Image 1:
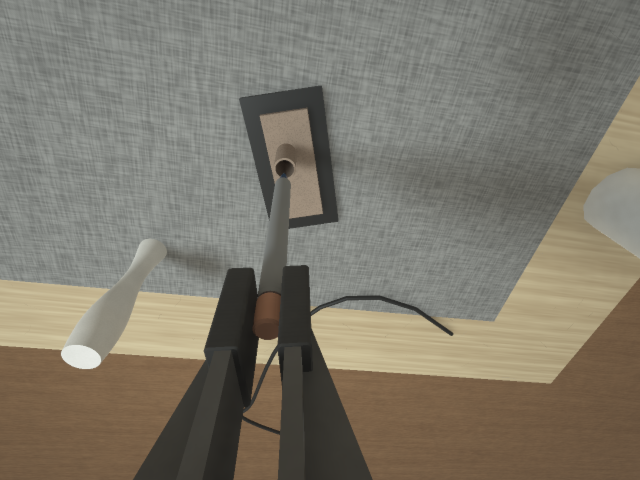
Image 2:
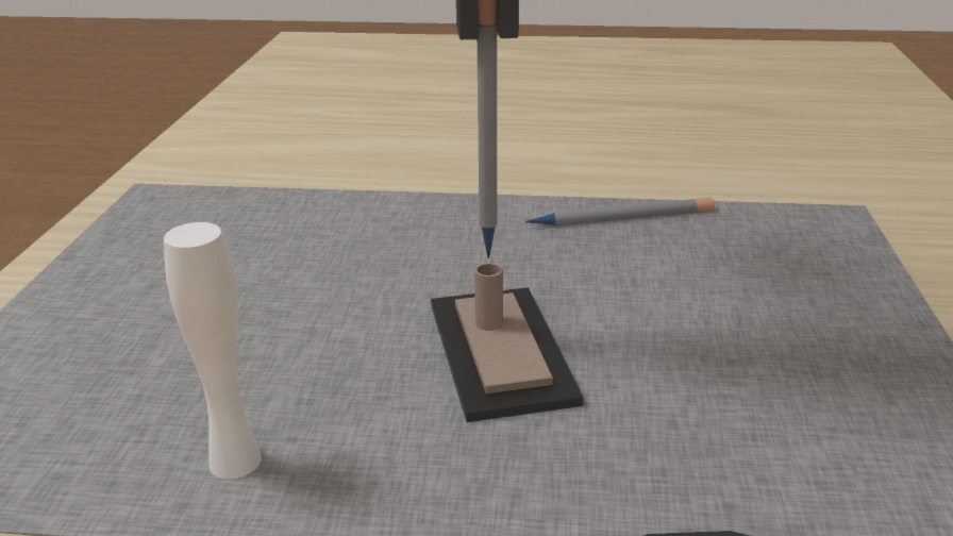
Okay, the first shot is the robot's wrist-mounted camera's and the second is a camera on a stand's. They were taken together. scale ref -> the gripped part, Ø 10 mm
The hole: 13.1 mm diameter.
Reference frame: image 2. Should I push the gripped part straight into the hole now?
Yes. It's lined up and straight, so guide it straight in.

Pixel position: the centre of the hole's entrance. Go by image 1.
(284, 169)

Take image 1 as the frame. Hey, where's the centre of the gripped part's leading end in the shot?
(284, 172)

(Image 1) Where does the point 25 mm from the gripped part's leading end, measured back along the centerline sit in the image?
(282, 187)

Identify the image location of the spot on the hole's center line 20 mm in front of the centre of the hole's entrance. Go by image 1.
(283, 179)

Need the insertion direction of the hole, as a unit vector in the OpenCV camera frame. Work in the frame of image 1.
[-0.06, -0.52, 0.85]

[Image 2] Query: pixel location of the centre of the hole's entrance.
(488, 269)

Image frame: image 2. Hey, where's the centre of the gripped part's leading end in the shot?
(488, 257)

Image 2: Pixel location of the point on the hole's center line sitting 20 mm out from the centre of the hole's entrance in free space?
(488, 238)

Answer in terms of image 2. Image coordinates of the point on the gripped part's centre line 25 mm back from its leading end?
(488, 217)

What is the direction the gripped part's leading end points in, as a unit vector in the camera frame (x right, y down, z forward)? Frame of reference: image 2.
[0.01, 0.87, 0.49]

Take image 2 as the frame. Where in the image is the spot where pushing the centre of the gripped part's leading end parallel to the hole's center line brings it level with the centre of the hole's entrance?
(488, 269)

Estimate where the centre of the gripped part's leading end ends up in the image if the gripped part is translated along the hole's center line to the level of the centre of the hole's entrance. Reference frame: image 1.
(284, 169)
